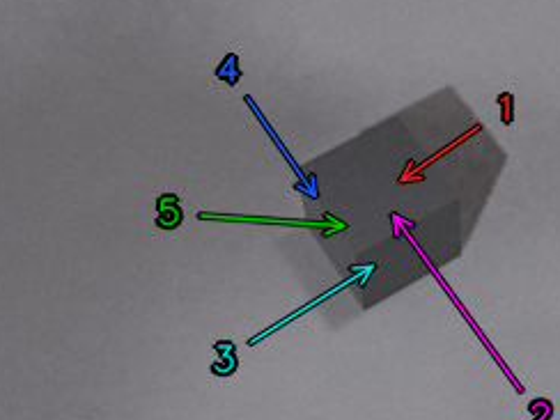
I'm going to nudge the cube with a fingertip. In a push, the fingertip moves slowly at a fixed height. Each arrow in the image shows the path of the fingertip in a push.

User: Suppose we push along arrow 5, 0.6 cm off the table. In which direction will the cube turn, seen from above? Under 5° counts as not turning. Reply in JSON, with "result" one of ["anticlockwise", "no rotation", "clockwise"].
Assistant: {"result": "clockwise"}
